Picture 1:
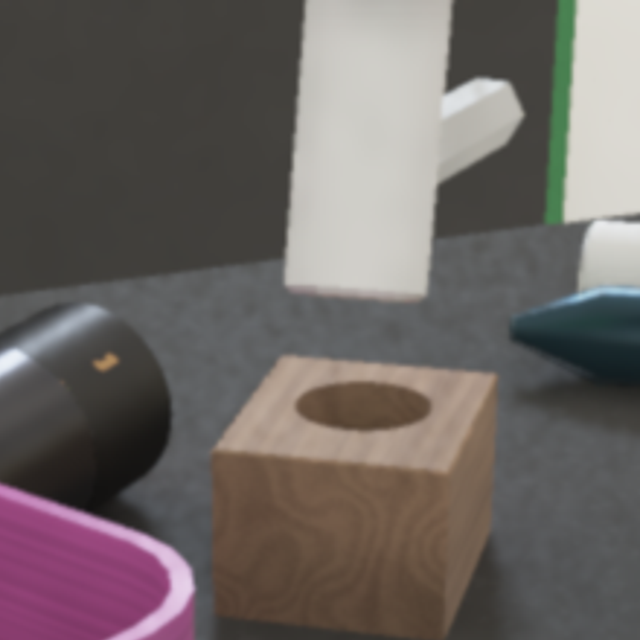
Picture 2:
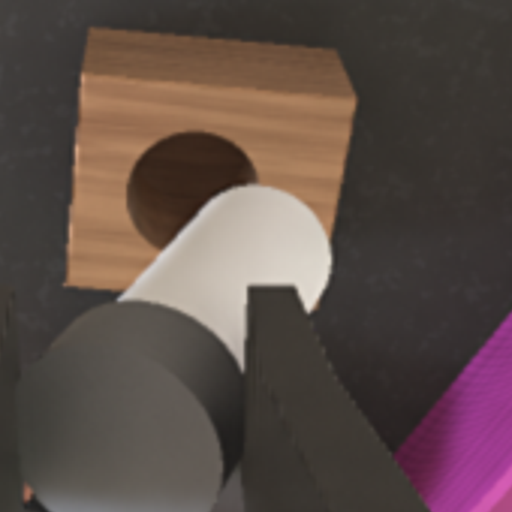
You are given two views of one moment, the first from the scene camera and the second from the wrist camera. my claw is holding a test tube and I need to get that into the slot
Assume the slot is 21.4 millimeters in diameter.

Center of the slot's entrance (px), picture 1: (363, 405)
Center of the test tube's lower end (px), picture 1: (354, 297)
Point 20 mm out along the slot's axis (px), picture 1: (365, 280)
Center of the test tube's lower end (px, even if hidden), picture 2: (261, 252)
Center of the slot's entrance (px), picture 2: (193, 196)
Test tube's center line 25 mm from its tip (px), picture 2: (207, 322)
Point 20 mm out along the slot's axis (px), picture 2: (196, 247)
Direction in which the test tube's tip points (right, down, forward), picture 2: [0.38, -0.45, 0.81]
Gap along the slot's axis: 20.5 mm
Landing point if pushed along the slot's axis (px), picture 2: (252, 199)
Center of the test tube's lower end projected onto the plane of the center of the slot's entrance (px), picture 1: (352, 427)
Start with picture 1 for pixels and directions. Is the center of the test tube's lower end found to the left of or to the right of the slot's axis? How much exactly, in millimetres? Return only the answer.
1.6 mm left
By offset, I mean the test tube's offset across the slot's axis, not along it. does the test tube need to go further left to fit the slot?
no
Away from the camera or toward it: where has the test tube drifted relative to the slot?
Toward it
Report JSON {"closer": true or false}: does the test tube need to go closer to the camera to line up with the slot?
{"closer": false}
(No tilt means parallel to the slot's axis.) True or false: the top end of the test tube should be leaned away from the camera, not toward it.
False
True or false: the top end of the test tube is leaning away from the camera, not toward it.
True
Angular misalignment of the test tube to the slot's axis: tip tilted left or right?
Left
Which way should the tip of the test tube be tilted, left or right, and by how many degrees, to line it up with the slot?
Right, 4 degrees
